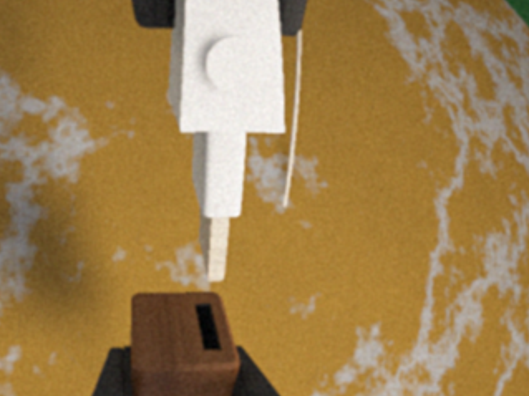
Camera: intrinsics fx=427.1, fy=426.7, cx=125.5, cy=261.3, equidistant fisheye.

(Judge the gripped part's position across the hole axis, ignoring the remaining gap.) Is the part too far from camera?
No
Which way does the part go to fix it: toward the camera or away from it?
Away from the camera, 4.6 mm.
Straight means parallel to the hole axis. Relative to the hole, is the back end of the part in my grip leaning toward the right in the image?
No
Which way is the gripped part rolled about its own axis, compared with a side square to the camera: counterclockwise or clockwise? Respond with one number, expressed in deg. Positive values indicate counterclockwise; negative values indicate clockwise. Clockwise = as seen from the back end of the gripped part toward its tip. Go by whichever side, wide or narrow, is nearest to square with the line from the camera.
9.9
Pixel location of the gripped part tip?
[210, 259]
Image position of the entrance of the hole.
[207, 325]
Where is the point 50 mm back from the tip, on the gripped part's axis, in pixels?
[218, 56]
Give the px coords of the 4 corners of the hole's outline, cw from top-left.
[196, 304], [209, 304], [219, 348], [205, 349]
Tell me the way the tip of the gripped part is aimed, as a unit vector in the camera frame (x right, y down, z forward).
[0.05, 0.83, 0.55]
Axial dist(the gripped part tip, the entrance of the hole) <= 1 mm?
No
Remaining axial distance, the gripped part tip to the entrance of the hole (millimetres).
26.1 mm
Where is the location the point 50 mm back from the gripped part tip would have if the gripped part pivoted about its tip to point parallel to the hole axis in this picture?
[229, 56]
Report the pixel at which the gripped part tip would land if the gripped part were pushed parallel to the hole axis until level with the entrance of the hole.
[199, 334]
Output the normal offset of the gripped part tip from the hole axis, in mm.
4.9 mm
